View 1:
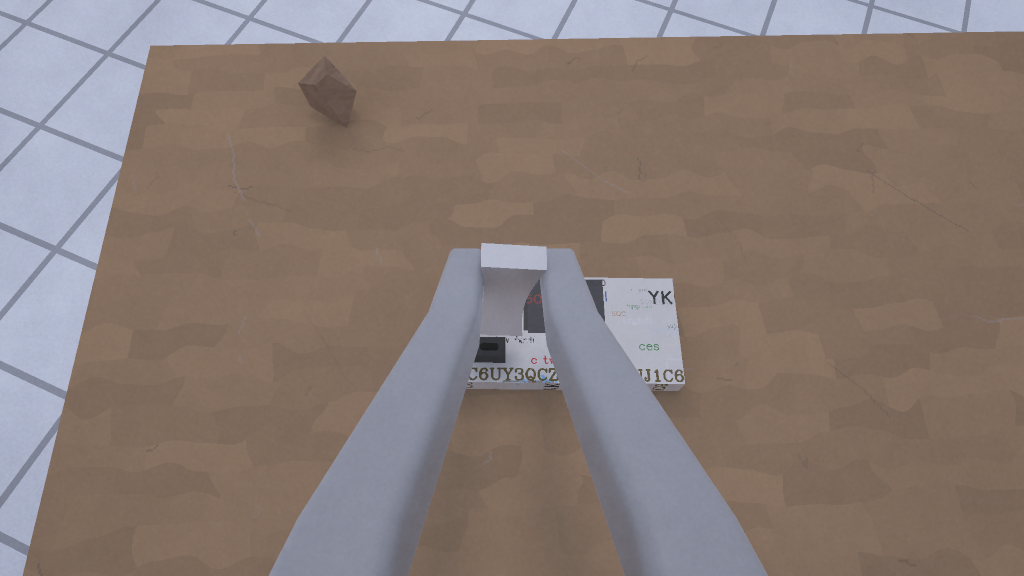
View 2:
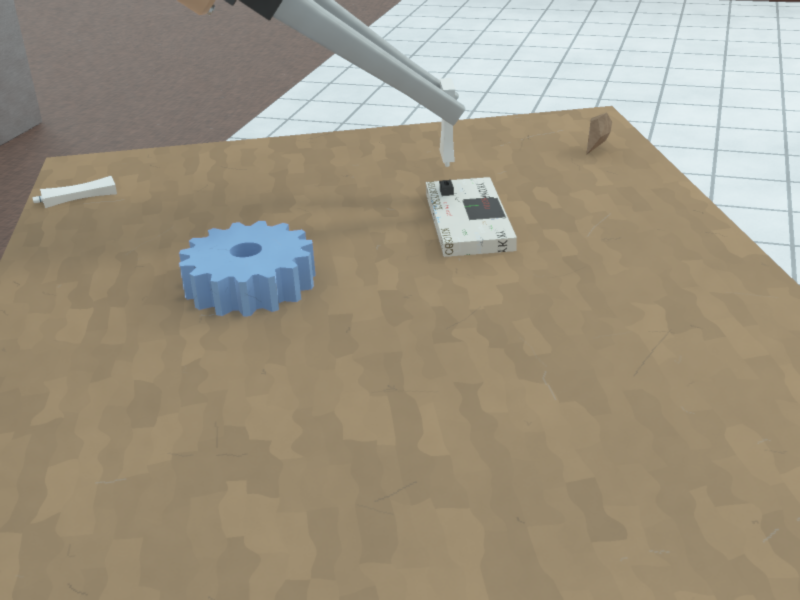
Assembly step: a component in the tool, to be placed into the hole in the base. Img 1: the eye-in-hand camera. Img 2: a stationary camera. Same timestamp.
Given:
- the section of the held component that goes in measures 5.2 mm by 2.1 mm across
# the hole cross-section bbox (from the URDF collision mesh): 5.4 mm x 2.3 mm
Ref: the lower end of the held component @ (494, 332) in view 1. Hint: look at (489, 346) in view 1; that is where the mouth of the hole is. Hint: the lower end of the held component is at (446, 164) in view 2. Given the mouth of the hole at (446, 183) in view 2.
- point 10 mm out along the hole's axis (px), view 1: (489, 333)
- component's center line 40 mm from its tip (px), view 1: (512, 262)
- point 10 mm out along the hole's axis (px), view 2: (446, 165)
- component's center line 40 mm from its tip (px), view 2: (447, 89)
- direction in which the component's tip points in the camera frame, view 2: [0.02, 0.82, 0.57]
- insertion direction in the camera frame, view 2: [0.04, 0.86, 0.50]
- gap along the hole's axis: 11 mm
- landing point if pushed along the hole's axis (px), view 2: (447, 184)
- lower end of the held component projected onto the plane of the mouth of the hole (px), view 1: (493, 345)
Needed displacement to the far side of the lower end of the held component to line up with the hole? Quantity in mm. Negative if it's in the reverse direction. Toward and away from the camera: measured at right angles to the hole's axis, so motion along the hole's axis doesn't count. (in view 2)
1
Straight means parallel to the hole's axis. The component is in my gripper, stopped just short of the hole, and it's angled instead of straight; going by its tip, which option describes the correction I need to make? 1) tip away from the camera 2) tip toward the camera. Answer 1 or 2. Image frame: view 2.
2
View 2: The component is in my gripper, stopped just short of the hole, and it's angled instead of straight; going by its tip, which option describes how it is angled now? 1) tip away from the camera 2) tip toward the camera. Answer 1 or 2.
1
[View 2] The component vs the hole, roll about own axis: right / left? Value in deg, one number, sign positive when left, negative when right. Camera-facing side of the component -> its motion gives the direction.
0.0
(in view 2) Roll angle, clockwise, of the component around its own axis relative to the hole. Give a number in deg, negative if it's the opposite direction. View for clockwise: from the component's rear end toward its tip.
0.0
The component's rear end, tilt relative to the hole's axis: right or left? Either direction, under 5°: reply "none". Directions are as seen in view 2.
none
